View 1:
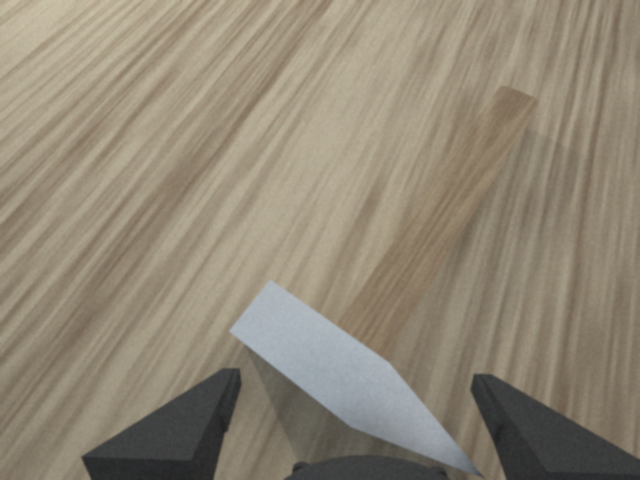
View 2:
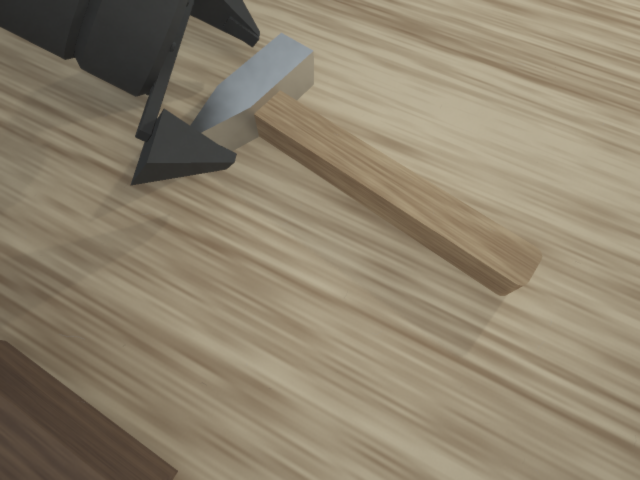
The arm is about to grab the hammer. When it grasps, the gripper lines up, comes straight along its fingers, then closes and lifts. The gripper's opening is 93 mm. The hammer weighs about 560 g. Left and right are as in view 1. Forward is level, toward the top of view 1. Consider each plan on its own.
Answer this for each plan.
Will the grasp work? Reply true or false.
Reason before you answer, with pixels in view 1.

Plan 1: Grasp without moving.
Open fingertips: (241, 375) and (471, 381)
Their height above the table: 23 mm
Way in: clear.
The fingers overlap it by 13 mm from their tips.
Width at the pads: 55 mm
Once gripped, the pads press on it about 10° from head-on.
Weight: about 560 g
Center of mass: (346, 349)
The pads can hold that.
Answer: true

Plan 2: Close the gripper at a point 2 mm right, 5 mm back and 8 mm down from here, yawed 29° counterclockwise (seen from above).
Open fingertips: (256, 452) and (450, 340)
Their height above the table: 15 mm
Way in: clear.
The fingers overlap it by 24 mm from their tips.
Width at the pads: 33 mm
Once gripped, the pads press on it about 10° from head-on.
Weight: about 560 g
Center of mass: (346, 349)
The pads can hold that.
Answer: true

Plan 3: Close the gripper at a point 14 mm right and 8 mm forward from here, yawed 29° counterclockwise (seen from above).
Open fingertips: (285, 415) and (478, 306)
Their height above the table: 23 mm
Way in: clear.
The fingers overlap it by 13 mm from their tips.
Width at the pads: 35 mm
Once gripped, the pads press on it about 10° from head-on.
Weight: about 560 g
Center of mass: (346, 349)
The pads can hold that.
Answer: true
